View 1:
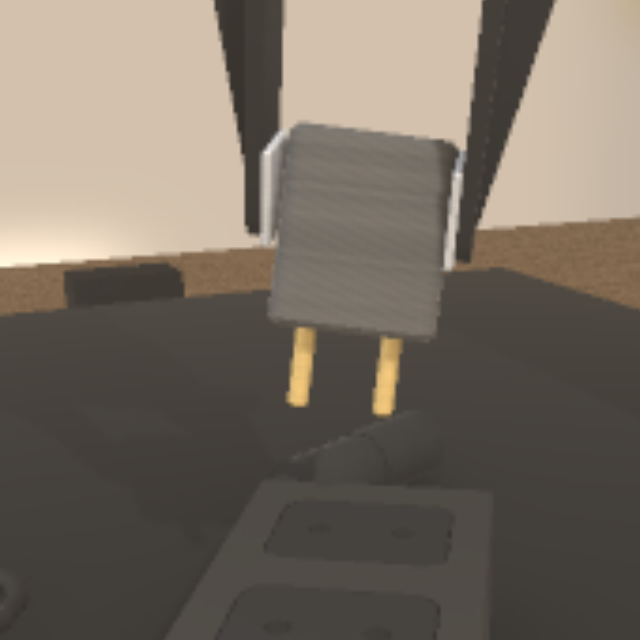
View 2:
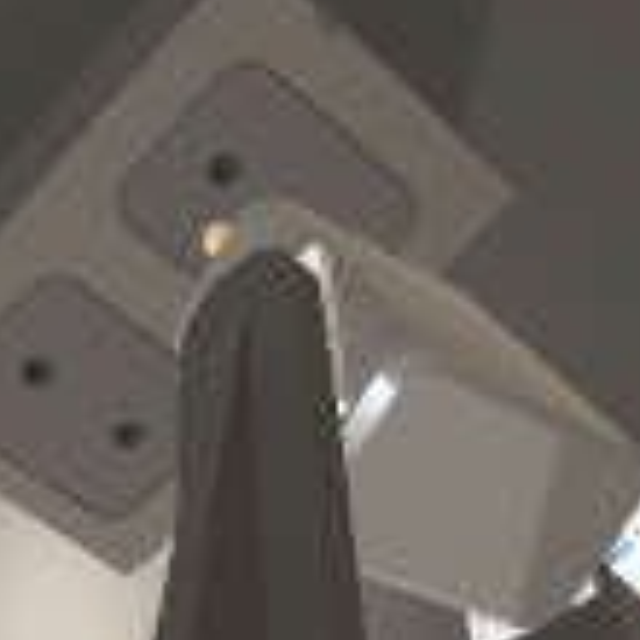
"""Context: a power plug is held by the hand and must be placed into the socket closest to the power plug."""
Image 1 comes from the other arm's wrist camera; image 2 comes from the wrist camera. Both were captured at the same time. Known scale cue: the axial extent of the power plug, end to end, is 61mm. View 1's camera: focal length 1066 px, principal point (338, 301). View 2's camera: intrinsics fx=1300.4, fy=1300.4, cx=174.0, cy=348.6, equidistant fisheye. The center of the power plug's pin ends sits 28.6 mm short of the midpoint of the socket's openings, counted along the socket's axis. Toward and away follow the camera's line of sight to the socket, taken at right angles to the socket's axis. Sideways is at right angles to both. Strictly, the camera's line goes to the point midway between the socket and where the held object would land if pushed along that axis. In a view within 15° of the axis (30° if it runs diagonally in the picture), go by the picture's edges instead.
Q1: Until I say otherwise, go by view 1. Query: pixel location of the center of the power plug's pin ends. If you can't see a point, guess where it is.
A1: (339, 409)

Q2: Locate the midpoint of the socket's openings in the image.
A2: (361, 531)

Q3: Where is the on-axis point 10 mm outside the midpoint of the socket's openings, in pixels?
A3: (361, 489)

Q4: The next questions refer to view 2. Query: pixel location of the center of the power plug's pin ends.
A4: (277, 266)

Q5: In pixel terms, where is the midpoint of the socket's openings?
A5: (270, 207)

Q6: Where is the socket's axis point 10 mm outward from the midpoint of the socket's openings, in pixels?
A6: (280, 233)

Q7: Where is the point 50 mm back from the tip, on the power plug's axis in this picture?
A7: (441, 453)

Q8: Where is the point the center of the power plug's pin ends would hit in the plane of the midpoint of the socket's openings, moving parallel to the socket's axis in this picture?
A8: (248, 188)

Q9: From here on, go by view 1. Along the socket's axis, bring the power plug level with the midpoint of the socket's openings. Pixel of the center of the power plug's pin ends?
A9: (341, 529)

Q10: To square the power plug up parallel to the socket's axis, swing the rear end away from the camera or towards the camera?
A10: Towards

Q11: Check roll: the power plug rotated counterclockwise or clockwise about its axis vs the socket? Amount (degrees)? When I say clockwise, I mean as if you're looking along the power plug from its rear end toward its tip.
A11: Counterclockwise, 10°

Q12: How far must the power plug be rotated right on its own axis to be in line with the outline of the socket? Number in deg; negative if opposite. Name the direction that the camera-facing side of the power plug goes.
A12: -10

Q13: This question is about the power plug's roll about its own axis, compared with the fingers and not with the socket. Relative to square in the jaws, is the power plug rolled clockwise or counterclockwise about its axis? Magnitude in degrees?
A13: Counterclockwise, 10°

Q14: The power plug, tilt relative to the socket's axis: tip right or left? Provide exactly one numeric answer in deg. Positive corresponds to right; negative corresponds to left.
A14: -8

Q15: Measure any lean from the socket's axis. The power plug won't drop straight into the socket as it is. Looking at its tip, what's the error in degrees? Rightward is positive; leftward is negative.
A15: -8°

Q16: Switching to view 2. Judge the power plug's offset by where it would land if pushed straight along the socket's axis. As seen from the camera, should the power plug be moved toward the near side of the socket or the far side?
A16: far

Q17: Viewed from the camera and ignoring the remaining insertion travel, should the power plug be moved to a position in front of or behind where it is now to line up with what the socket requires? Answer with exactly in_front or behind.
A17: behind
